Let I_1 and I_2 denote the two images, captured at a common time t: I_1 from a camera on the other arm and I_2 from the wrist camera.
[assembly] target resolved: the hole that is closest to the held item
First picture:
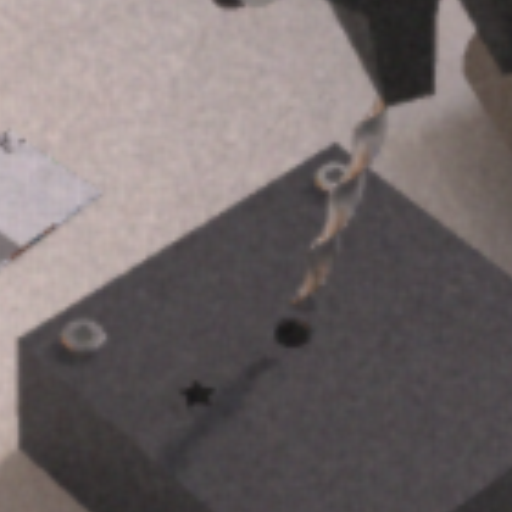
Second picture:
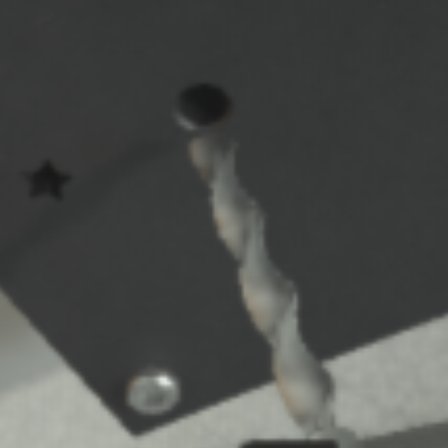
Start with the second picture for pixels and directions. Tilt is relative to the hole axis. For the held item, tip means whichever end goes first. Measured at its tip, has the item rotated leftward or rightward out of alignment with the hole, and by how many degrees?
Leftward, 13°
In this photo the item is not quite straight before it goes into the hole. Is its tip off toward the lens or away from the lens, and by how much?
Away from the lens, 2°
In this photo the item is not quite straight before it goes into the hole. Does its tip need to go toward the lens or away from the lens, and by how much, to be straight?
Toward the lens, 2°
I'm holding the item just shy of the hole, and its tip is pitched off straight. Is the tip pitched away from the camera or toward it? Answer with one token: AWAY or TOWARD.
AWAY
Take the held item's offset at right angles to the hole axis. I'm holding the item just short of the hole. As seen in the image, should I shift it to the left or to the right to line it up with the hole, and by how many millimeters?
To the left, 1 mm
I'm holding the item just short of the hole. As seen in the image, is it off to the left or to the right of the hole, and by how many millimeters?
To the right, 1 mm
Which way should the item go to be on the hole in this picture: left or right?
left
